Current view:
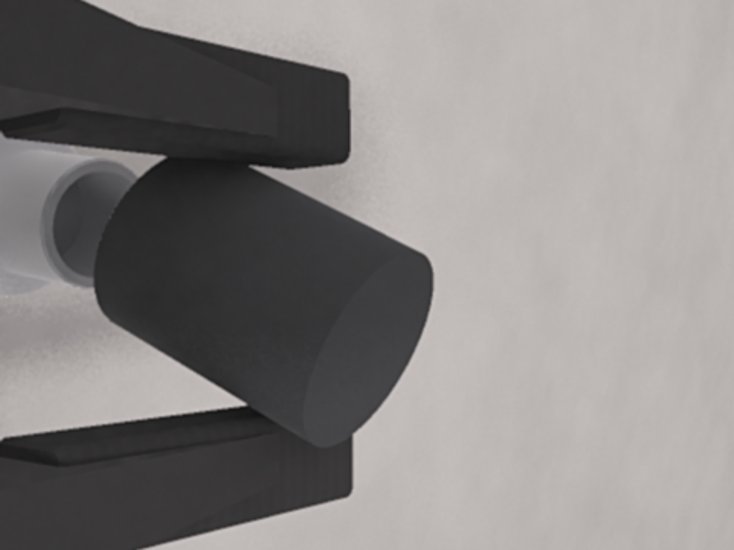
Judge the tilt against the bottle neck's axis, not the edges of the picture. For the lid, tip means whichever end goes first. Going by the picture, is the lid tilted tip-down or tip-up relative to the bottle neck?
tip-up
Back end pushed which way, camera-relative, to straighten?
Toward the camera.
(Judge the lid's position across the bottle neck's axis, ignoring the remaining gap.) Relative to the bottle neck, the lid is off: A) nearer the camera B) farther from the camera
A
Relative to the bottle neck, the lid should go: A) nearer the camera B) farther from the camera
B
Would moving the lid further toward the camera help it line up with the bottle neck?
No
